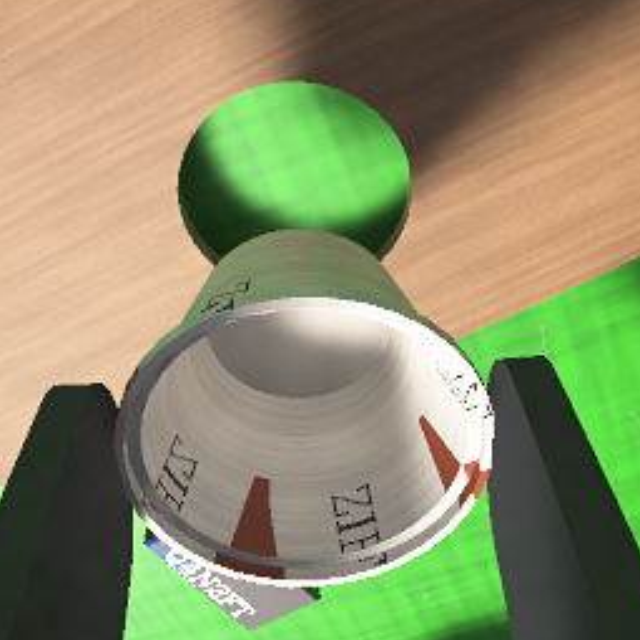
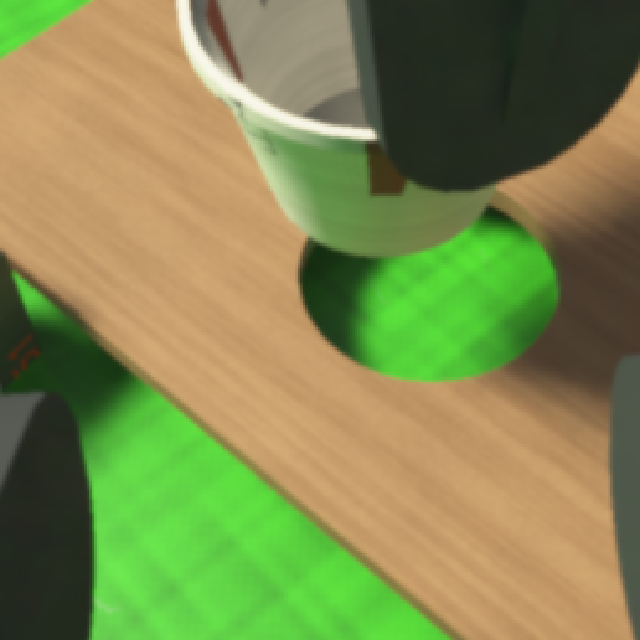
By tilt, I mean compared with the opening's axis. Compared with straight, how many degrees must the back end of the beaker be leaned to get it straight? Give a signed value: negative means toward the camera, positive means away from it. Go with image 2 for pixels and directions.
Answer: +1.9°
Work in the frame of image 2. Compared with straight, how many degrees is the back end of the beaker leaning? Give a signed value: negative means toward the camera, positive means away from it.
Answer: -1.9°
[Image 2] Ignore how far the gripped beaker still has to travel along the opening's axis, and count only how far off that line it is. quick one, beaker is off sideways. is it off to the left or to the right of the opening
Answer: to the left
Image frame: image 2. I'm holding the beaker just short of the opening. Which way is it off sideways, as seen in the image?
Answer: Left.
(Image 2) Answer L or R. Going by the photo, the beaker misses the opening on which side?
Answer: L
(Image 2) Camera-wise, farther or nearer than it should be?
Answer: Nearer
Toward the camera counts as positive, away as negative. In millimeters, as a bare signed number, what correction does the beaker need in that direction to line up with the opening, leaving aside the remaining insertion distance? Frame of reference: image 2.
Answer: -3.0
